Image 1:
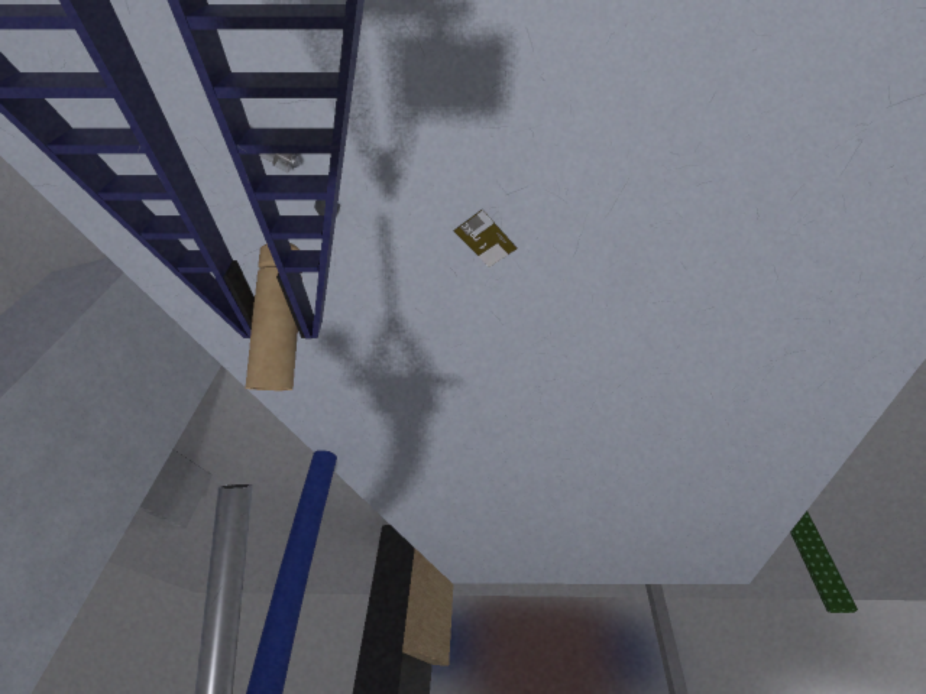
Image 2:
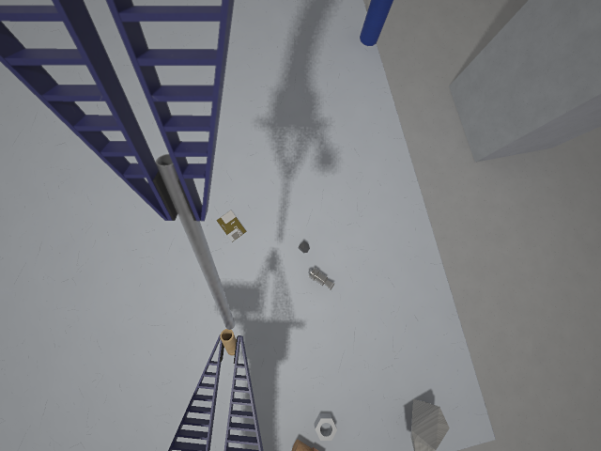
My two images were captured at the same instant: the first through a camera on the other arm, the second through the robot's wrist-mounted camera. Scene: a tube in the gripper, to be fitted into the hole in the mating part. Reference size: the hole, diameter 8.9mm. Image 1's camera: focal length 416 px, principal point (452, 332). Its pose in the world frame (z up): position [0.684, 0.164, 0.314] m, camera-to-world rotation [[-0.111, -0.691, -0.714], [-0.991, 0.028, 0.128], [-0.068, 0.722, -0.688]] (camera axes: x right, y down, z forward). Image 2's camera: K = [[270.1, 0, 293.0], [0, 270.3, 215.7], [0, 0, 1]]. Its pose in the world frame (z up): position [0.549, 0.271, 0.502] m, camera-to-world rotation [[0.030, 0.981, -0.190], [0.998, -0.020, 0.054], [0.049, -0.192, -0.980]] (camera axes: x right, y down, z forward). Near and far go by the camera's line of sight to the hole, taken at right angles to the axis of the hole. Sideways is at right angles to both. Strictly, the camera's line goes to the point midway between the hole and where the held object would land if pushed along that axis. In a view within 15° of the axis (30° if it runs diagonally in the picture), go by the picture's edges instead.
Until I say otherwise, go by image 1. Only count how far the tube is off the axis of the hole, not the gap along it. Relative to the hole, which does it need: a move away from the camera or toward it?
toward
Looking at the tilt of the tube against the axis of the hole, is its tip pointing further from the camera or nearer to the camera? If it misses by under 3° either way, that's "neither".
neither
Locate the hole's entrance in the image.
(269, 389)
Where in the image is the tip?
(235, 486)
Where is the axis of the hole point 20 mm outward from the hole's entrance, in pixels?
(261, 470)
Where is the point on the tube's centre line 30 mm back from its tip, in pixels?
(221, 623)
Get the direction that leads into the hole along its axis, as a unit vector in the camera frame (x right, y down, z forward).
[0.00, -0.98, 0.21]
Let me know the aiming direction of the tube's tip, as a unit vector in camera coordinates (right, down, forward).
[0.00, -0.98, 0.21]
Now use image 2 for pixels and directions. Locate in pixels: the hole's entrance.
(226, 335)
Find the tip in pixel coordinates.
(230, 324)
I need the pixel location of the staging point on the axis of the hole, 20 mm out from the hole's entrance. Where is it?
(222, 326)
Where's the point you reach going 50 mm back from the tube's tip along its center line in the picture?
(219, 295)
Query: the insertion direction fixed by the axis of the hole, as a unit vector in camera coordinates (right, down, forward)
[-0.03, 0.68, 0.74]
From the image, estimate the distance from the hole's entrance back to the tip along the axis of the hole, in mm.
23.8 mm
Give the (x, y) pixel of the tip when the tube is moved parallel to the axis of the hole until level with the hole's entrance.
(234, 335)
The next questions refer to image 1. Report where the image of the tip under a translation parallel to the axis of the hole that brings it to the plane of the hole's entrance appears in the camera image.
(246, 389)
